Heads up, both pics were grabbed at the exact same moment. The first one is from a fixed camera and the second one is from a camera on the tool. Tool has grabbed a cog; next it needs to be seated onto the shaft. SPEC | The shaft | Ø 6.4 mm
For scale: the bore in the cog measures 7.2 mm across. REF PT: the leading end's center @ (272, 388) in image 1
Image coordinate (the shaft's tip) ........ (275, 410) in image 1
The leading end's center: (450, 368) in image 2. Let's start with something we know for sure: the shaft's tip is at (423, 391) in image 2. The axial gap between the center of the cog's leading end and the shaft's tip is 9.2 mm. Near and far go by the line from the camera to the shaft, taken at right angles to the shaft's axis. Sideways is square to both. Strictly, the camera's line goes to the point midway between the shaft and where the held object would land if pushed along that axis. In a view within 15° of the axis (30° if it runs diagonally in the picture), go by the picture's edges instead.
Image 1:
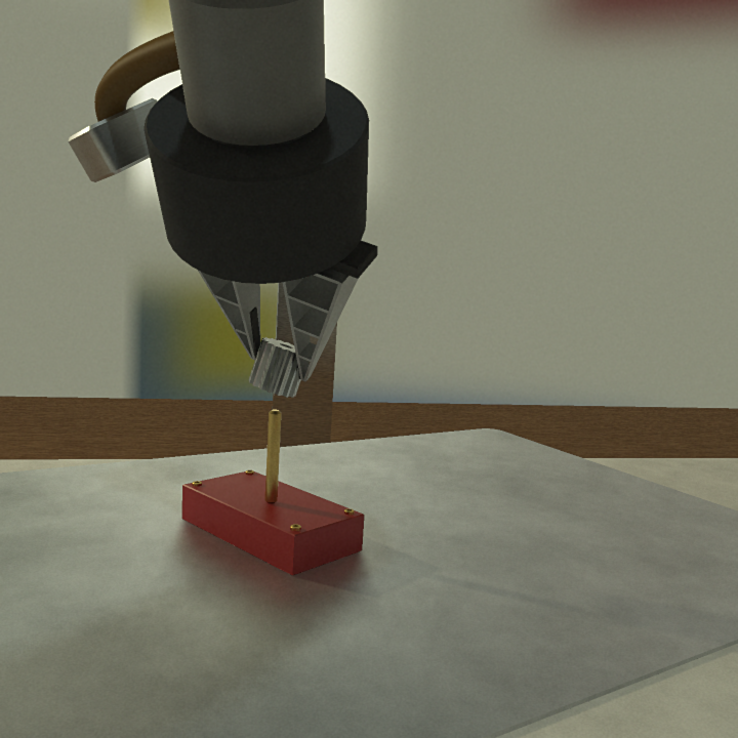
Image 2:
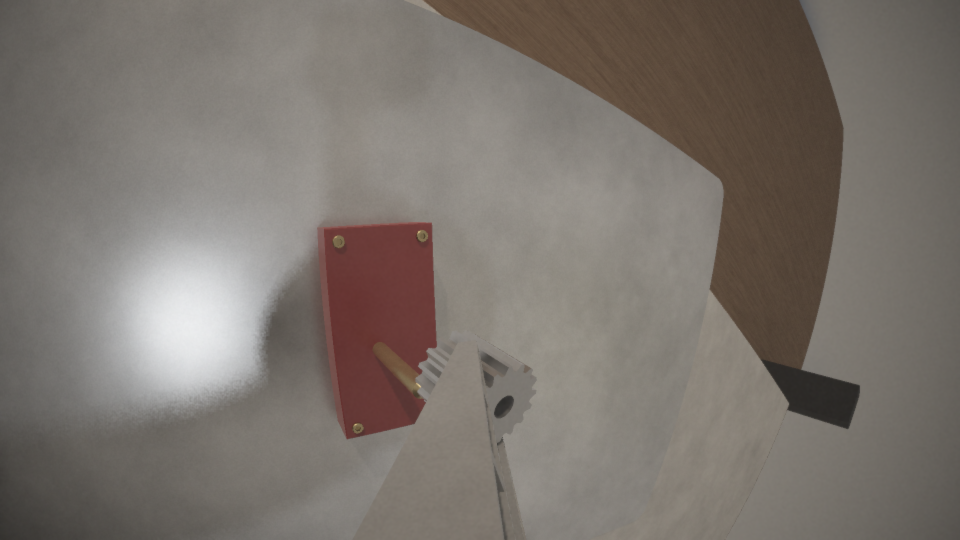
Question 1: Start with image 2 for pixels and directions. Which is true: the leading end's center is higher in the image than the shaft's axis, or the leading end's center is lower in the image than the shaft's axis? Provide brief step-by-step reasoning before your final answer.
Leading end at (450, 368), shaft at (423, 391)
Gap along the axis ≈ 9.2 mm
Pushed straight on, it lands at (438, 359)
Its miss has a component of 34.1 px up in the image
Scale that way ≈ 3.09 px/mm
Offset = 34.1 / 3.09 = 11.0 mm
=> higher
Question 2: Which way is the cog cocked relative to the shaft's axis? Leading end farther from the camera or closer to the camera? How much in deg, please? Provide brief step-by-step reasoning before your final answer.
If it were straight, the cog would be seen about 33° from end-on
It's seen about 49° from end-on
Its rear end leans 49 - 33 = 16° farther from the camera, so its leading end points closer to the camera
=> closer, 16 deg
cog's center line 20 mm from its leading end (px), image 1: (284, 351)
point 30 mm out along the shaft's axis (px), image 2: (468, 432)
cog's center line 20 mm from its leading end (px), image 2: (495, 401)
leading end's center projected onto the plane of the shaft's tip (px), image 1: (271, 405)
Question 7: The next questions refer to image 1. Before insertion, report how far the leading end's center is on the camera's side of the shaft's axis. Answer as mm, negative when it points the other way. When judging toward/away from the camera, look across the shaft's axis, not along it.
-11.4
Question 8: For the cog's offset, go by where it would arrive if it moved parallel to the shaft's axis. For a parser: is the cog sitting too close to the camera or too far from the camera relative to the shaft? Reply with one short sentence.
It is too far from the camera.
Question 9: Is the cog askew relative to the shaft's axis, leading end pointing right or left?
left
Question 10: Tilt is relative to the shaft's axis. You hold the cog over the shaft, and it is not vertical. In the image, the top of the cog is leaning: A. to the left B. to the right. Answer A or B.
B
